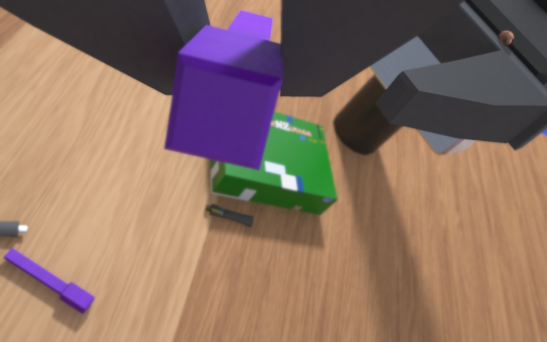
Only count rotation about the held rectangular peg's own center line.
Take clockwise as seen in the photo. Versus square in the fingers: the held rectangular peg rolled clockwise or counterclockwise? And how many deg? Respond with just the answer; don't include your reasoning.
Clockwise, 13.2°
